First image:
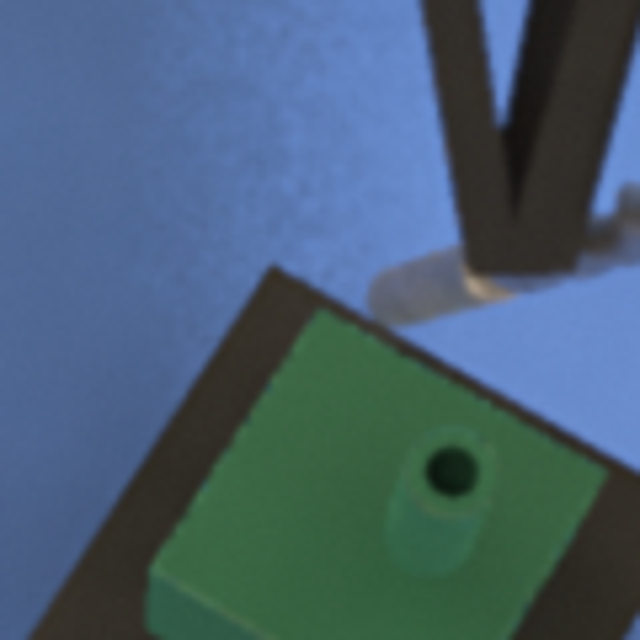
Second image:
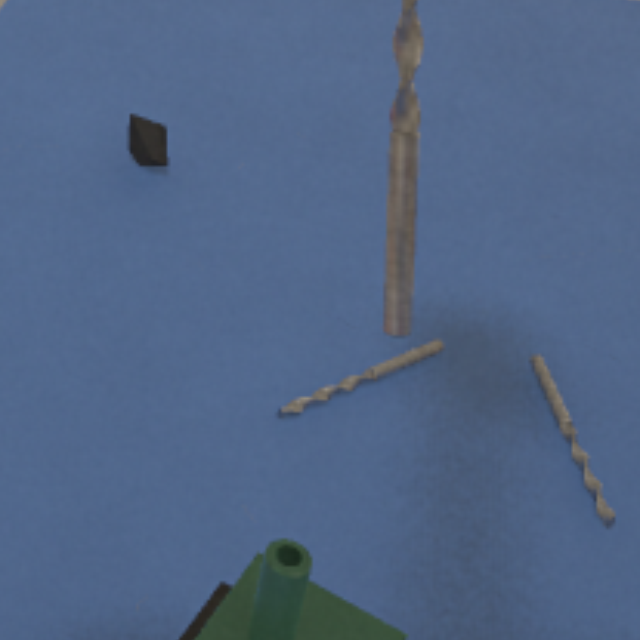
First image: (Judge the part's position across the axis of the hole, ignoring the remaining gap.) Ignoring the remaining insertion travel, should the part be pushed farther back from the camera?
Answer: Yes.
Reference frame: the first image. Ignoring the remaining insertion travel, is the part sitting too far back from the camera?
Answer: No.
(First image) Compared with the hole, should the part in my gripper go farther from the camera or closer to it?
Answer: It should go farther from the camera.
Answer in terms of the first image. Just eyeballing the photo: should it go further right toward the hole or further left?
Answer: It should go further right.
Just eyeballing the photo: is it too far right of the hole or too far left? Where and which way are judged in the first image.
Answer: It's too far left.
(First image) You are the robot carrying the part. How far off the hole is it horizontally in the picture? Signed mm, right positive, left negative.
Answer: -7.6 mm
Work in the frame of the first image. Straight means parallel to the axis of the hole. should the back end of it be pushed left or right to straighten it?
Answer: left
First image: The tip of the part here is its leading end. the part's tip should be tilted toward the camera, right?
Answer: yes
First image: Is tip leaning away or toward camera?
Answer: away
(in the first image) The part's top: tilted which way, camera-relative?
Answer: Toward the camera.
